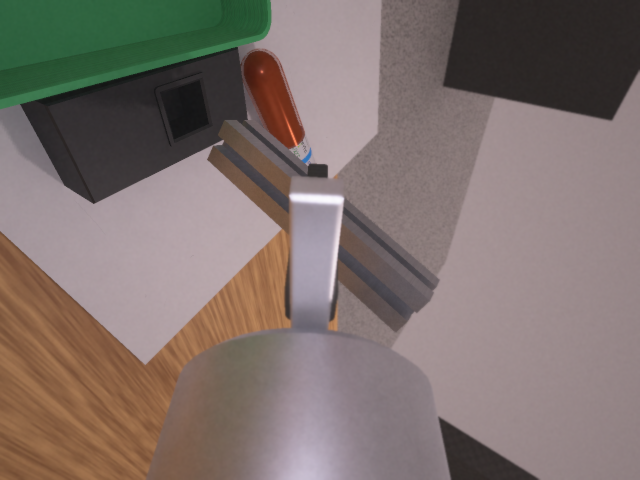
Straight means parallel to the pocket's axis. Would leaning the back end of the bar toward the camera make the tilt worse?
No
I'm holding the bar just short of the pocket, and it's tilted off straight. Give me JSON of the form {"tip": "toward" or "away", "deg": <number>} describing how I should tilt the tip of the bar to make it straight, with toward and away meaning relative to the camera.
{"tip": "away", "deg": 12}
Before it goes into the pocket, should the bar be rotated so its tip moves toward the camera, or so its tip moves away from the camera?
It should be rotated so its tip moves away from the camera.
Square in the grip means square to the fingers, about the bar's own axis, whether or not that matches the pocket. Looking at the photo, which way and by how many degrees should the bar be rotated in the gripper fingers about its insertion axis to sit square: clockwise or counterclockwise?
counterclockwise, 22°
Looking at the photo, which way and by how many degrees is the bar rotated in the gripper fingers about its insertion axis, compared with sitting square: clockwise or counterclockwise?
clockwise, 22°
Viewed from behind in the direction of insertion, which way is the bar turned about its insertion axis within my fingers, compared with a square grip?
Clockwise
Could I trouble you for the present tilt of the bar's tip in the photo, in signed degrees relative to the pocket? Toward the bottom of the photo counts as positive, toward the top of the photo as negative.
-20°
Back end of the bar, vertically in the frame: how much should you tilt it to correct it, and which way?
20°, up
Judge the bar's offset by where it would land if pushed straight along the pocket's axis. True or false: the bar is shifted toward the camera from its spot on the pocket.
False
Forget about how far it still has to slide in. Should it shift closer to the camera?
Yes
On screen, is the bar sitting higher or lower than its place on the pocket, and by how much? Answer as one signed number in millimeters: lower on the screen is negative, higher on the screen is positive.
-5.7 mm
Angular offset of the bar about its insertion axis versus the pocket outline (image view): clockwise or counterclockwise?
clockwise
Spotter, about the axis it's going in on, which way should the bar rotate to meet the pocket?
Counterclockwise
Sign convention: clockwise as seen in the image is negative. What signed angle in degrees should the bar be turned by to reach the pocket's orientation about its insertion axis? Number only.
22
